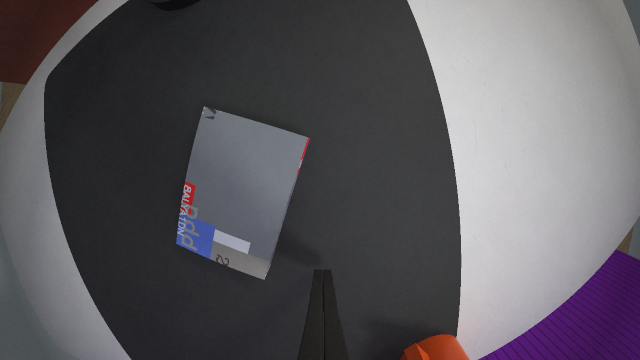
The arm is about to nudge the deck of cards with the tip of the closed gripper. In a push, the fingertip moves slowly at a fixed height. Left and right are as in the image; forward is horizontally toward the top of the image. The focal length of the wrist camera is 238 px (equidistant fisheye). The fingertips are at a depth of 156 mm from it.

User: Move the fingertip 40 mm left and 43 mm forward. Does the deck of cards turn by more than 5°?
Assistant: No.
